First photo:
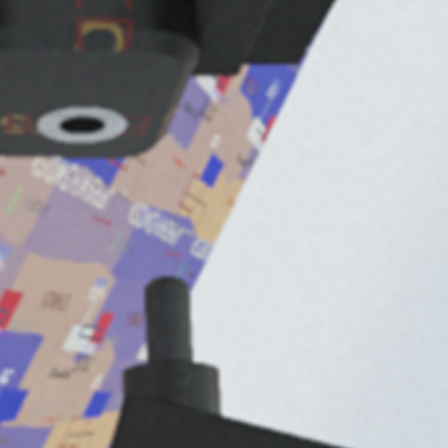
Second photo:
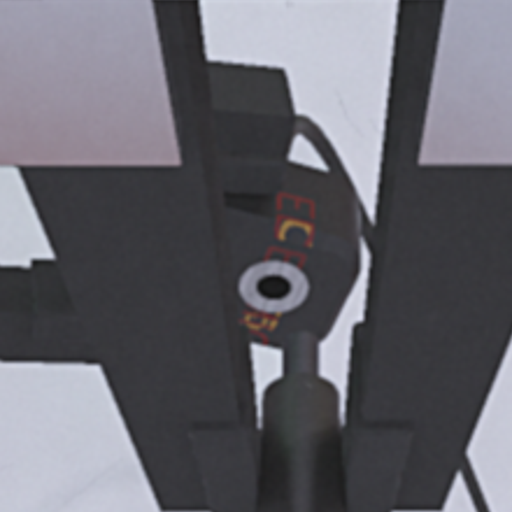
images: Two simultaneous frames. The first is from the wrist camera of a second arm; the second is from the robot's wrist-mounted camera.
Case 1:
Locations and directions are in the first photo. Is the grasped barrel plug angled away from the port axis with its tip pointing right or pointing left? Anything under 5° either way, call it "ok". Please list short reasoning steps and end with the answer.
Tip at x=166, y=280
10 mm back along its center line: x=170, y=363
If it were straight, that would be at x=170, y=363
The difference has a component of 0.0 px left
At about 8.63 px/mm, that's 0.0 / 8.63 = 0.0 mm
Its rear end leans asin(0.0 / 10) = 0° that way
Final answer: ok
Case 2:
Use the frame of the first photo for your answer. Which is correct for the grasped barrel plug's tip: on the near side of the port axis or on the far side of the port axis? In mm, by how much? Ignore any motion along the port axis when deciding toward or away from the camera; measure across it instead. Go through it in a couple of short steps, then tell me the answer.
The first photo: tip at x=166, y=280, port at x=82, y=125
The second photo: tip at x=300, y=340, port at x=273, y=287
Let g be the gap along the axis, d the offset away from the first photo's camera, and s the offset to the right in the first photo
s ≈ 9.6 mm
In the first photo it looks 18.8 mm out along the axis: 0.92 g + 0.39 d - 0.01 s = 18.8
In the second photo it looks 4.0 mm across the axis (right is positive): 0.99 d + 0.16 s = 4.0
Solving: g = 19.5 mm, d = 2.5 mm
Final answer: Far side, 2.5 mm
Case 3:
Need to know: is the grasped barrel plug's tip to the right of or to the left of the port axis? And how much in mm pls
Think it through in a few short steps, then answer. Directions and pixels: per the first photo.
Tip at x=166, y=280, port at x=82, y=125
Gap along the axis ≈ 19.5 mm
Pushed straight in, it lands at x=160, y=130
Its miss has a component of 77.7 px right
Scale that way ≈ 8.09 px/mm
Offset = 77.7 / 8.09 = 9.6 mm
Final answer: Right, 9.6 mm
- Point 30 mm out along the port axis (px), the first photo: x=86, y=364
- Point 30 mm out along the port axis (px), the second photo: x=272, y=436
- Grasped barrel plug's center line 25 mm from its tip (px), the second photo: x=301, y=480
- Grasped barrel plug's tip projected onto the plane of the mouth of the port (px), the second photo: x=300, y=244
